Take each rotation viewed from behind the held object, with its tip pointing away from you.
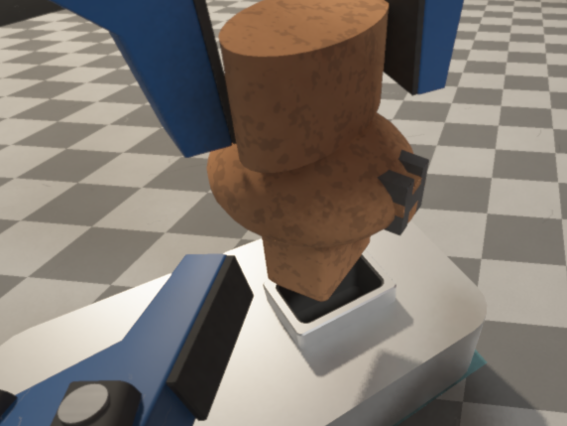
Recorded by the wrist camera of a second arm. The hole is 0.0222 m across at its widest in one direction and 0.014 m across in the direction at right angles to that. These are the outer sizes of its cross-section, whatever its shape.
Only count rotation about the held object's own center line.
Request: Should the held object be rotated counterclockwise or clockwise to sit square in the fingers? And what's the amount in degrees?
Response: 31.4 degrees clockwise

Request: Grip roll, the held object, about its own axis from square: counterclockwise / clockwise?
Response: counterclockwise
